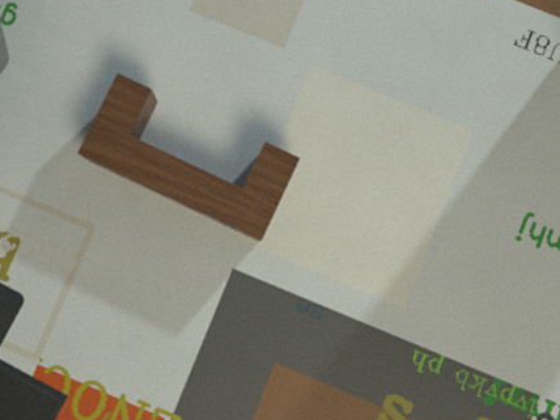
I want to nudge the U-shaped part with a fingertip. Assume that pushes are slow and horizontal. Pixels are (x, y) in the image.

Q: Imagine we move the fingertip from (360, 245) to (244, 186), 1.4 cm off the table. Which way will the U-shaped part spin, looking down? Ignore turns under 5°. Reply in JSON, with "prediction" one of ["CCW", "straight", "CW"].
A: {"prediction": "straight"}
